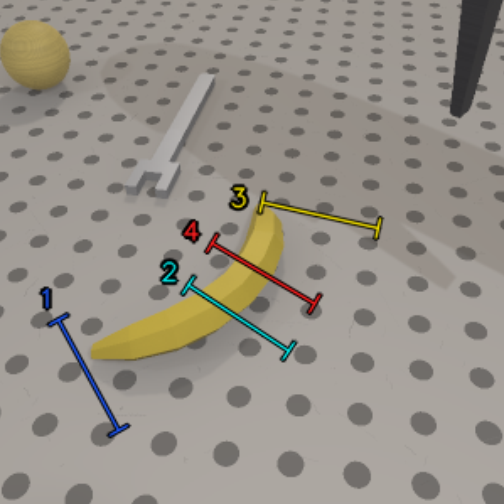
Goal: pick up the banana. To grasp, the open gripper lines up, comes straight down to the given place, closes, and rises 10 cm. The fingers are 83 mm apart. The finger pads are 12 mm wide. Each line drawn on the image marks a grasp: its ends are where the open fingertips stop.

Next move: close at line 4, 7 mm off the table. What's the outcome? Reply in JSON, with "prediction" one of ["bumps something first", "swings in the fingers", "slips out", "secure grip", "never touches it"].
{"prediction": "secure grip"}
